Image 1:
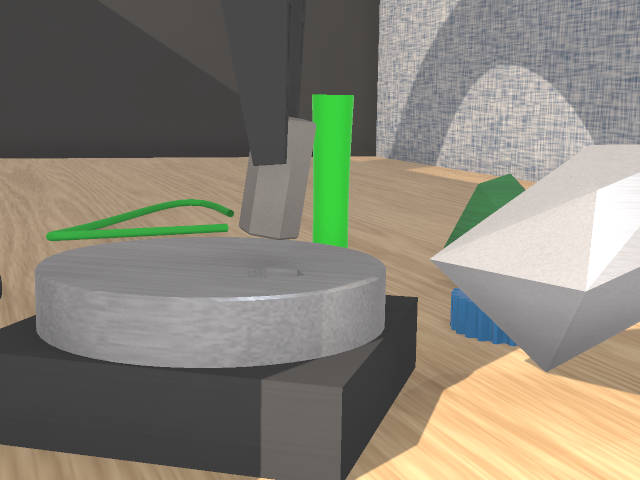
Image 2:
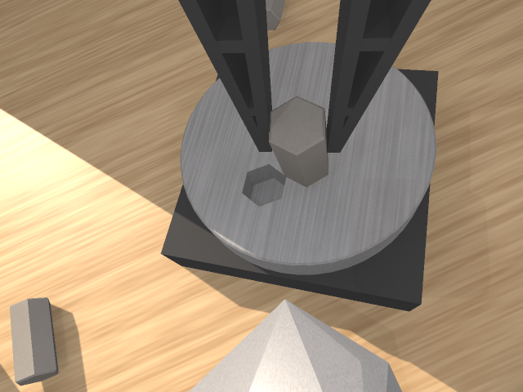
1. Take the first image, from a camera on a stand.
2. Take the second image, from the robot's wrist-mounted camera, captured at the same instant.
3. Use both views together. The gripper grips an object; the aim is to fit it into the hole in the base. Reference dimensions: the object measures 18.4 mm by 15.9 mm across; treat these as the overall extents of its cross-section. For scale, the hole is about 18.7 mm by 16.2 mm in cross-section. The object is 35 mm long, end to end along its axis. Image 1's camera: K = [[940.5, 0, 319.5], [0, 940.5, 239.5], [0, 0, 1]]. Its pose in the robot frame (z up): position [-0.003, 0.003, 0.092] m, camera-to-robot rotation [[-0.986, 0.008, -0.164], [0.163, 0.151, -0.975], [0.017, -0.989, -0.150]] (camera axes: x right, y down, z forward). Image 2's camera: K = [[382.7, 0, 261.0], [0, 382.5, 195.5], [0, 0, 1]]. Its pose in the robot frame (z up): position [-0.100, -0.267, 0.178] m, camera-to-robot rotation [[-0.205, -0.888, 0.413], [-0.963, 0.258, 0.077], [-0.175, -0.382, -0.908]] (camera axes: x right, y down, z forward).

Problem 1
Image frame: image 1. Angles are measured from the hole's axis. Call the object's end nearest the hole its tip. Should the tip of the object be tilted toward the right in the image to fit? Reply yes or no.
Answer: yes
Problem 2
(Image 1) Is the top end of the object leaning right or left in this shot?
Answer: Right.
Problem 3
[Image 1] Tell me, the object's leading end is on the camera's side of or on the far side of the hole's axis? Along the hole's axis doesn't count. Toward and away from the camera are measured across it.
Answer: far side
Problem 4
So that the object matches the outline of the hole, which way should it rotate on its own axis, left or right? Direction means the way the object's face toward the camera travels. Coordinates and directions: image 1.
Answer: left
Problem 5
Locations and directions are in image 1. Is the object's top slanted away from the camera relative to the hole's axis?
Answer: no
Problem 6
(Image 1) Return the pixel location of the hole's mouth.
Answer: [273, 272]
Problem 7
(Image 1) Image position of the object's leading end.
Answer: [268, 233]
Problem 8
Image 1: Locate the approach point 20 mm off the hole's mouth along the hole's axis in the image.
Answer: [273, 202]
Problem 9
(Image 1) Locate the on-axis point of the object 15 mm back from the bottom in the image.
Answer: [275, 184]
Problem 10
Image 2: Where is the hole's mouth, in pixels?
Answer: [264, 184]
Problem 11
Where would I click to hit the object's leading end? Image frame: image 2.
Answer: [306, 164]
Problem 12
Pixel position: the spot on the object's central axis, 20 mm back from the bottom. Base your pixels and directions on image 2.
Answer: [301, 143]
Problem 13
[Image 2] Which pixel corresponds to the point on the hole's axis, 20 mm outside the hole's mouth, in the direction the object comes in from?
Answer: [254, 161]
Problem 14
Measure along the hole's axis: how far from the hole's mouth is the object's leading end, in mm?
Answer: 9 mm
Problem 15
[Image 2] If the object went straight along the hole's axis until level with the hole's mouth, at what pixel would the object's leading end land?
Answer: [308, 174]
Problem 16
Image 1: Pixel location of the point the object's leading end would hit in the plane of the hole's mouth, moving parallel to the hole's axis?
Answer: [267, 261]
